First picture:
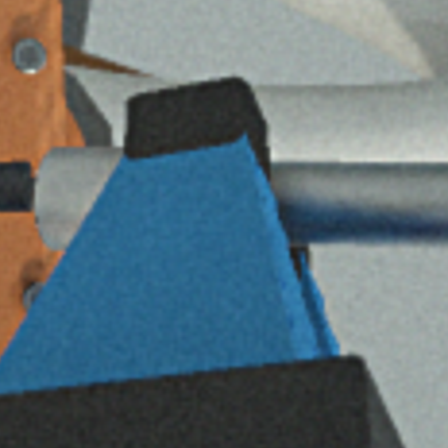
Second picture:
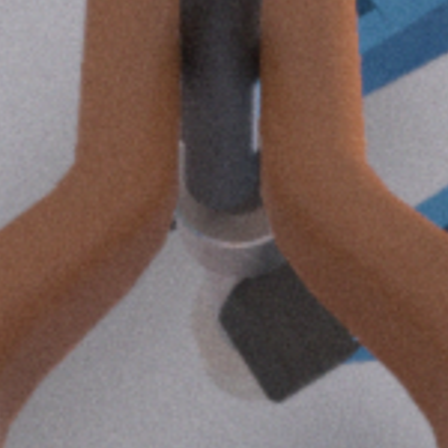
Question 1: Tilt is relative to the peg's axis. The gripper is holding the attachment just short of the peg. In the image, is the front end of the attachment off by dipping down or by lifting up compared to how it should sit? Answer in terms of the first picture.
up
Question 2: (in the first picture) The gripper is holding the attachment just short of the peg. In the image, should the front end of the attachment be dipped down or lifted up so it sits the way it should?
down
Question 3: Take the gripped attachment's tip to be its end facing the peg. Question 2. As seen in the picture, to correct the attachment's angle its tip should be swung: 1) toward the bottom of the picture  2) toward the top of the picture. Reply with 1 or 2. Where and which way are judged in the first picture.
1
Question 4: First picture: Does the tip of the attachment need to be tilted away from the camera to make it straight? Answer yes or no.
no
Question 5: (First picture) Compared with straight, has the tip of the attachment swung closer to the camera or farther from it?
farther
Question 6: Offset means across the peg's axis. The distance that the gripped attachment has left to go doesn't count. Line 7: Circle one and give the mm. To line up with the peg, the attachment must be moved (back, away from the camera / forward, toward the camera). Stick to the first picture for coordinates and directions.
Back, away from the camera, 1 mm
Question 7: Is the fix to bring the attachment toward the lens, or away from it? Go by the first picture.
Away from the lens, 1 mm.
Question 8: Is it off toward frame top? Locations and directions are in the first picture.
No
